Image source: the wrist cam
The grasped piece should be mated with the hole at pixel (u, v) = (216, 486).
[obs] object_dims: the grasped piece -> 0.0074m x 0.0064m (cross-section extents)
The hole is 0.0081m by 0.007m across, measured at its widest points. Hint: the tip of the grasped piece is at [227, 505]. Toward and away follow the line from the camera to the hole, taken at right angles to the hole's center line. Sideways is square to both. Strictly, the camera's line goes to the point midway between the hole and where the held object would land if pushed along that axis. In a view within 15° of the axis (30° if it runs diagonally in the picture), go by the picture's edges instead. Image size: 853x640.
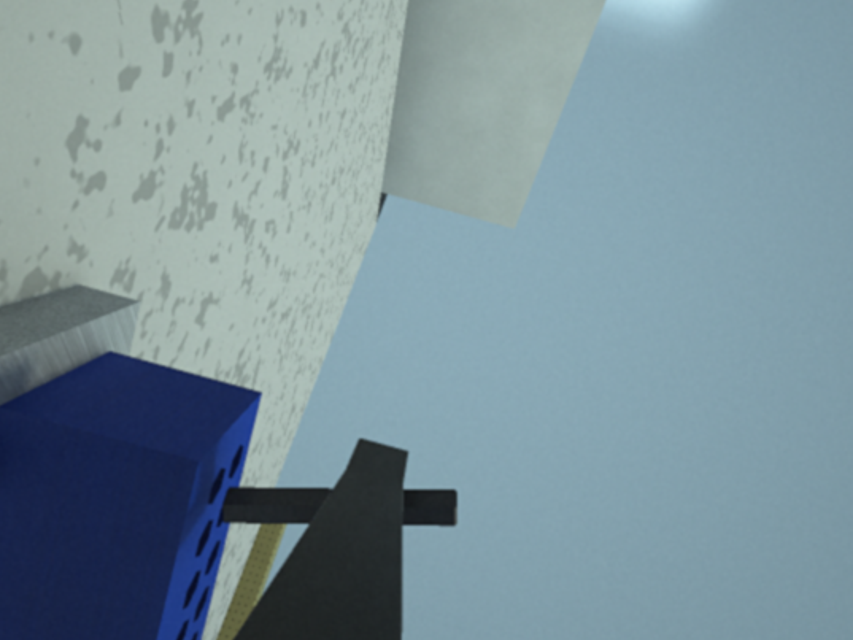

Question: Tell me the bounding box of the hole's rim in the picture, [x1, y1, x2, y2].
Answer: [208, 467, 225, 504]
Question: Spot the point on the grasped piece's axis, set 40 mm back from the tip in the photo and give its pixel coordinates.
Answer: [436, 507]
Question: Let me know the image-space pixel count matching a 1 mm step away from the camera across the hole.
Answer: 1.1
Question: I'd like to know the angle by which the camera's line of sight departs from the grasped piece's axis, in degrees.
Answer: 71 degrees
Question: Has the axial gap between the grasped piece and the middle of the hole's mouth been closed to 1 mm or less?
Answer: No
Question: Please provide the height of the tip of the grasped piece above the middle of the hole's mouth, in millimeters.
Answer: 4.4 mm
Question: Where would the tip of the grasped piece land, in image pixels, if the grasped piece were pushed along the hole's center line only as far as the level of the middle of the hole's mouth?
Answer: [205, 499]
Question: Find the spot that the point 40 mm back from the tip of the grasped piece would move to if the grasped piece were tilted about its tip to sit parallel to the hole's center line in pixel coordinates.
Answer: [429, 559]
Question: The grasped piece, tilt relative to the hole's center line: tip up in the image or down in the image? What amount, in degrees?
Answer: Down, 13 degrees
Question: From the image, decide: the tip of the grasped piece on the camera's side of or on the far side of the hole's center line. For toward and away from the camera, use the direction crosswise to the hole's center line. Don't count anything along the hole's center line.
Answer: Camera's side
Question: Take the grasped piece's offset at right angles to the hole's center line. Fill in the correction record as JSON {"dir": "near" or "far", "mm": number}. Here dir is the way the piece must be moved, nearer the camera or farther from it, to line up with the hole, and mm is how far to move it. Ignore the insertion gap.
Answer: {"dir": "far", "mm": 4.9}
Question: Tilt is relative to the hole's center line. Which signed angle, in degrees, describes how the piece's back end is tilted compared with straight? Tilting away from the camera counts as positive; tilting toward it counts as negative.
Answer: -8°
